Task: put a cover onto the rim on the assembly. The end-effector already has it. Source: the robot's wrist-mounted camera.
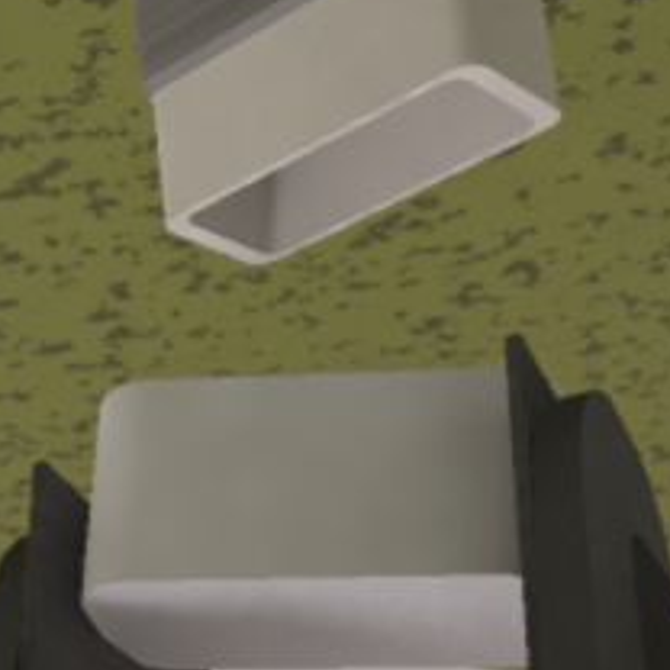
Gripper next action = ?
Tilt the cover's rear end 9 deg right and 7 deg to the far side, pivoting on its leading end. Roll it 31 deg counterclockwise, as seen from its rear end. Move the cover 2.9 mm right and 11.6 mm to the near side. Then slide it straight on.
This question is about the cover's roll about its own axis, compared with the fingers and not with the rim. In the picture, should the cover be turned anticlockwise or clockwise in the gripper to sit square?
anticlockwise
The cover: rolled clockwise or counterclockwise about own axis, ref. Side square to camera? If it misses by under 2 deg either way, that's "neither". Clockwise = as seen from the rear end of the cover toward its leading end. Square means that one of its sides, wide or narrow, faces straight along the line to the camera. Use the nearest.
Counterclockwise
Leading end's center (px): [336, 426]
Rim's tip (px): [356, 173]
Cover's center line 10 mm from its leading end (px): [329, 582]
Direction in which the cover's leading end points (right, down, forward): [0.06, -0.93, 0.37]
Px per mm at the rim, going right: 18.4
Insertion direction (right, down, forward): [-0.11, -0.96, 0.26]
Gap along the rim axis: 10.0 mm
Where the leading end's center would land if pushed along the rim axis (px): [317, 271]
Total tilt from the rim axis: 11 deg
